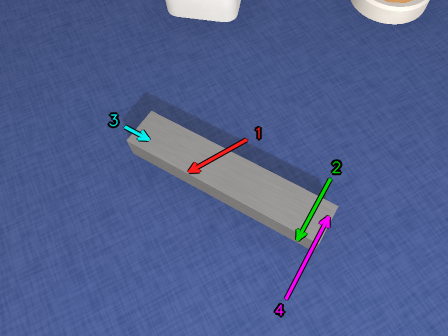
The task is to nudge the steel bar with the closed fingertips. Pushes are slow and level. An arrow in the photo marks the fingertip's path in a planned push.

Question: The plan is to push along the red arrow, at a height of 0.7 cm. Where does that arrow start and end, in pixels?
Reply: From (245, 140) to (190, 171)

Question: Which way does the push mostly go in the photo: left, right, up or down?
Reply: left

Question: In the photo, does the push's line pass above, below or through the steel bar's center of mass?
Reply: Above it

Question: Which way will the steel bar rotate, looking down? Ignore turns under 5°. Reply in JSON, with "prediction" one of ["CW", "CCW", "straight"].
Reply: {"prediction": "CCW"}
